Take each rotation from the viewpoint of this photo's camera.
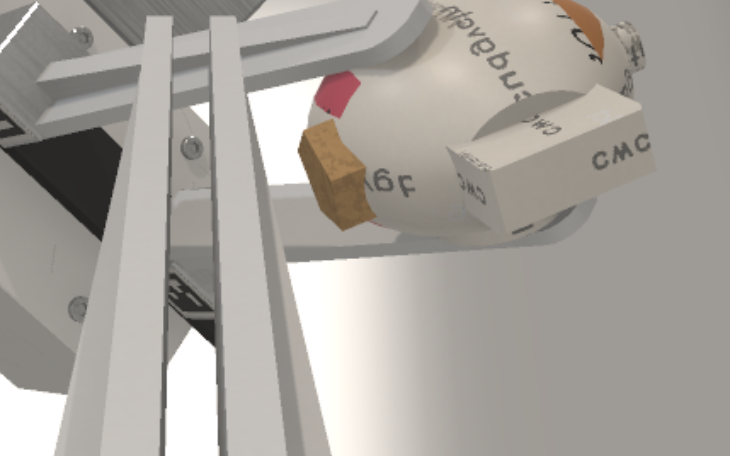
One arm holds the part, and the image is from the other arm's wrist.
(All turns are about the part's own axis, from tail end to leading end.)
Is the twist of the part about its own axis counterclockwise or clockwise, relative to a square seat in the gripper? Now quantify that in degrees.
Clockwise, 25 degrees
